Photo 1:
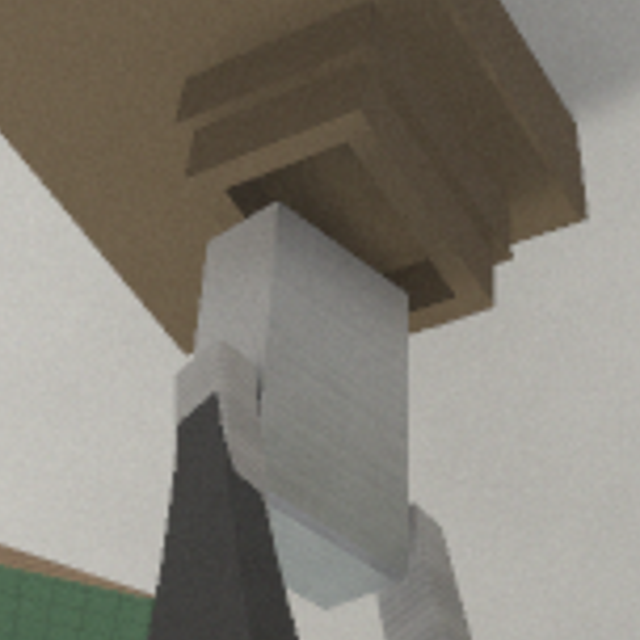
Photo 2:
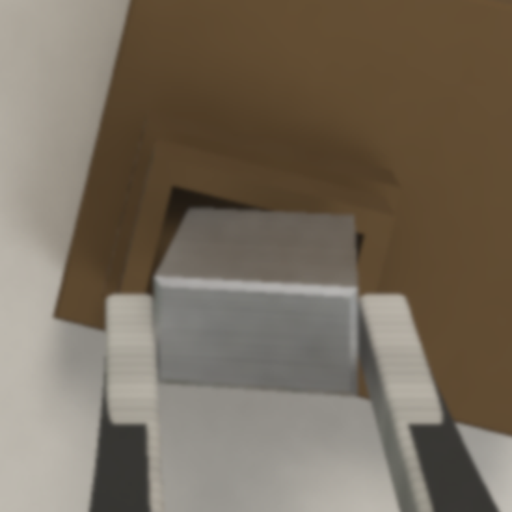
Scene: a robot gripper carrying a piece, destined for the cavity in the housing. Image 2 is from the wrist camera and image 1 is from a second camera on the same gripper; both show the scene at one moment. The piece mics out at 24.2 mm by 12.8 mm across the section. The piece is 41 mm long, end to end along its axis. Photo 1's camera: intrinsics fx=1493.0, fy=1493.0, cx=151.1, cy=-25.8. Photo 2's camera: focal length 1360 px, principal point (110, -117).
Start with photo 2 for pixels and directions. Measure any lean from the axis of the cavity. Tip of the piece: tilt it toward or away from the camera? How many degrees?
Toward, 5.4°
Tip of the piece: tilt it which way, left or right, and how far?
5.5° to the left
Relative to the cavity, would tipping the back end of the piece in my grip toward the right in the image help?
Yes
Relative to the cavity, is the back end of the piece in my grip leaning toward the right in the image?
No
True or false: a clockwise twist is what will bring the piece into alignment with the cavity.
True
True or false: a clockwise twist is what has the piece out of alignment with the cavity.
False
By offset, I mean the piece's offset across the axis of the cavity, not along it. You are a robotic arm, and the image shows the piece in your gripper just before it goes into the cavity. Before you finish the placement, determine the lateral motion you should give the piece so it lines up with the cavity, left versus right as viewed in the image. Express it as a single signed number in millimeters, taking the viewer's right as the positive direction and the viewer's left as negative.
-2.9 mm
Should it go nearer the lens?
No
